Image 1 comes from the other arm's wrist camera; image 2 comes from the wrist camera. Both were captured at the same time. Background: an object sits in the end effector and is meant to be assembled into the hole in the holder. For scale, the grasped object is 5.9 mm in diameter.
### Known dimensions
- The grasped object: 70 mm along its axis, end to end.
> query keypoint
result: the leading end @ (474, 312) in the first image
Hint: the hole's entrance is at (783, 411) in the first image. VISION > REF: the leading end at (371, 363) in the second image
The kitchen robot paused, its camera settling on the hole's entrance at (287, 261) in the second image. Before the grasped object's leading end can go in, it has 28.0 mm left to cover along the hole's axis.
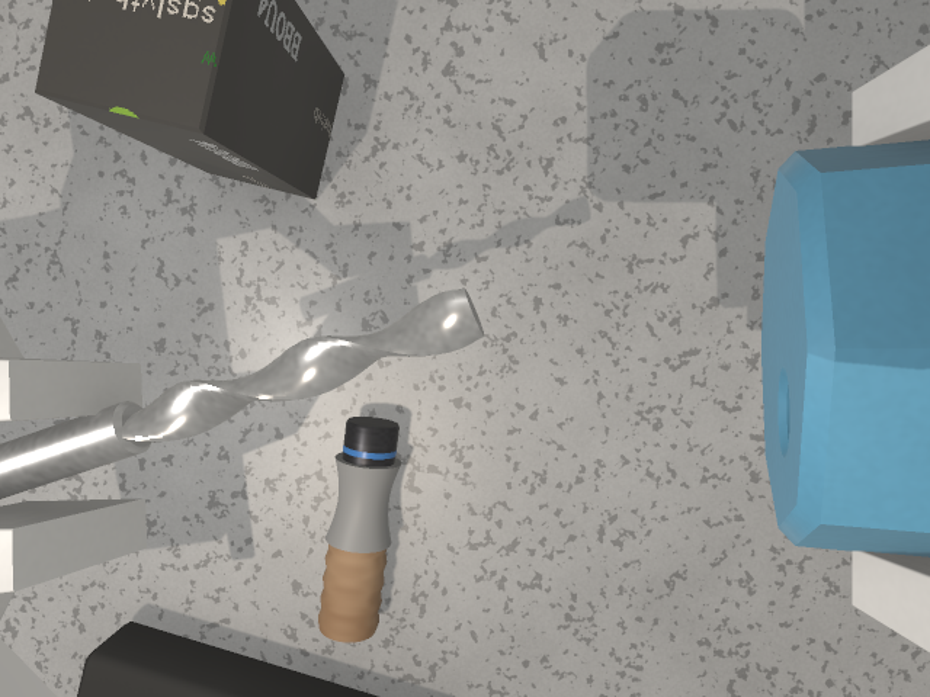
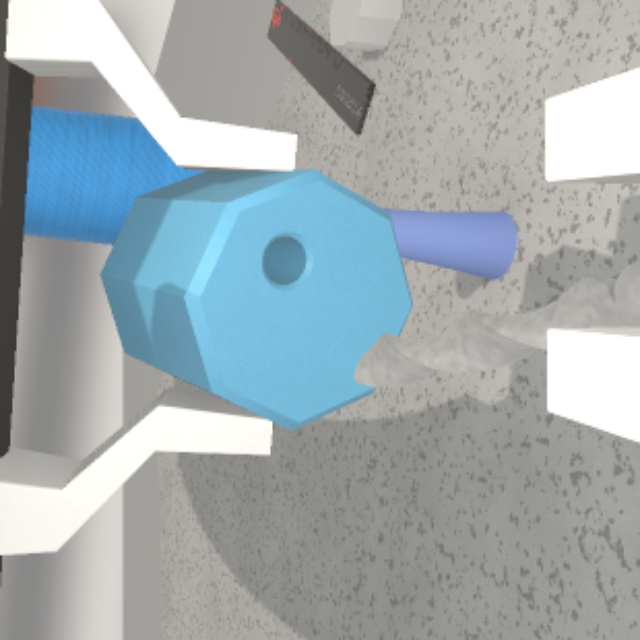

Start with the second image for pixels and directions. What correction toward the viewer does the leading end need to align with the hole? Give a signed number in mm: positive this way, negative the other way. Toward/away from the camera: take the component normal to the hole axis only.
-5.4

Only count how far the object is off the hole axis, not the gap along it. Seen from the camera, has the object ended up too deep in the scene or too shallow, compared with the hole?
Too shallow

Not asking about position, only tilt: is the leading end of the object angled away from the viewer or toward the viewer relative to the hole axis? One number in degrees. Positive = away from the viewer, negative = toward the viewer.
12.6

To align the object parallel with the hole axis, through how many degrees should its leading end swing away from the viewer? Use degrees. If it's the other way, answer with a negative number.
-12.6

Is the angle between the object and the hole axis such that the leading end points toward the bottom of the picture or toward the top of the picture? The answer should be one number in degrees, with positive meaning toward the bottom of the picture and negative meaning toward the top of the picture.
16.0

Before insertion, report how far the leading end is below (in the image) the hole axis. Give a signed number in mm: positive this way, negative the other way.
10.4

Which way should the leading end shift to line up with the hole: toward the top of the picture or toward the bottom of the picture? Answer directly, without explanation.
Up

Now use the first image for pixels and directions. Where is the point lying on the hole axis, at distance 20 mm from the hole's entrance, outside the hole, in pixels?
(569, 405)

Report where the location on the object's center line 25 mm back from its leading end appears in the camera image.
(248, 388)

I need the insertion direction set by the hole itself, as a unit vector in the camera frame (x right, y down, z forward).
[0.94, 0.00, -0.34]

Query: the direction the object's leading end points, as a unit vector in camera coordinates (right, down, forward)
[0.94, -0.31, -0.16]

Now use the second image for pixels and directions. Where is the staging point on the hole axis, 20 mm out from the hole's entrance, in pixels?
(382, 276)

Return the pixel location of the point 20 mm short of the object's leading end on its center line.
(484, 338)

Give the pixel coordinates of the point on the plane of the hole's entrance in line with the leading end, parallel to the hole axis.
(239, 324)

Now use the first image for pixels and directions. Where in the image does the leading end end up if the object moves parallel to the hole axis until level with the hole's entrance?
(794, 306)

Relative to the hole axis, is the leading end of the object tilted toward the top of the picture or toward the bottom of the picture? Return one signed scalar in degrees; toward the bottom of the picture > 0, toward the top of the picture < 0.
-18.0

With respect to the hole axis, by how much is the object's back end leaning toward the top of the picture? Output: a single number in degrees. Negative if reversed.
-18.0

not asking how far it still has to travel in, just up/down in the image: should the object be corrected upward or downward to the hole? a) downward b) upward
a

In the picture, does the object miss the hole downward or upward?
It misses upward in the picture.
